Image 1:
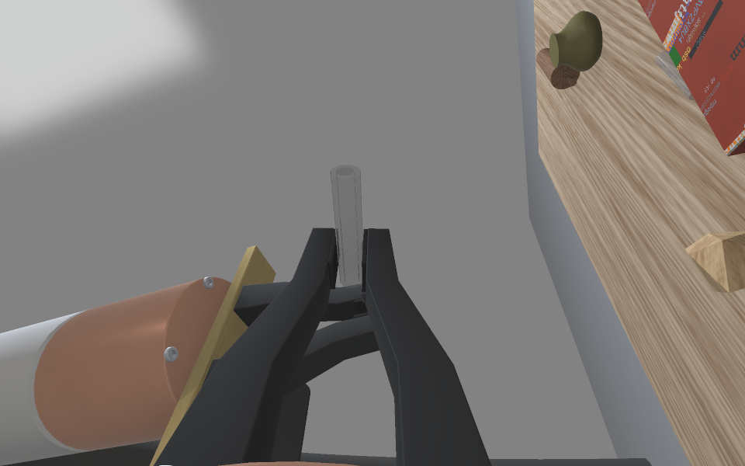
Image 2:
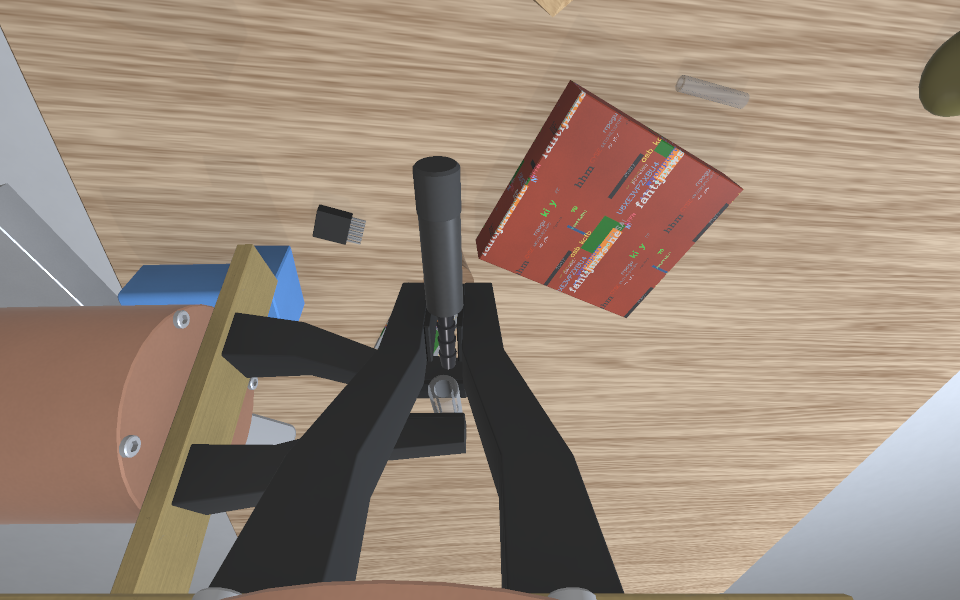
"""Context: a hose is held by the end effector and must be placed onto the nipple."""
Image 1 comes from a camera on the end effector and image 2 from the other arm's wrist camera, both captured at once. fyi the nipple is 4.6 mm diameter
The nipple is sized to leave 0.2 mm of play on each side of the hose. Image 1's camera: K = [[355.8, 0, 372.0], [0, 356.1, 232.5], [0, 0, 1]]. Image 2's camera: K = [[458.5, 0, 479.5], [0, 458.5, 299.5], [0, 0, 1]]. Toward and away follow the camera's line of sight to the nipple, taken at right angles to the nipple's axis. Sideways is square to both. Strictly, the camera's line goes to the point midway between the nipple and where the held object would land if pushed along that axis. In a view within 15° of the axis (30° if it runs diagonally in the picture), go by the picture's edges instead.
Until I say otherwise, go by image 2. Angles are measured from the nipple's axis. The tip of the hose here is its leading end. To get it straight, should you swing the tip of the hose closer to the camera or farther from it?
farther
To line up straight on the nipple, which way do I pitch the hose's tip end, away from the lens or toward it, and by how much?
Away from the lens, 18°
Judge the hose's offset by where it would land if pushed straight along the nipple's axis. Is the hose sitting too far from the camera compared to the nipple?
No
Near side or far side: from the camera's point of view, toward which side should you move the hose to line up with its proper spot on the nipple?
Far side
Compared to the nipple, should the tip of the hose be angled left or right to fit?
Right.
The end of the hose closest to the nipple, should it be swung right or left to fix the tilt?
It should be swung right.
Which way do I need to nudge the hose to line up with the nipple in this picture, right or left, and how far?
Right, 2 mm
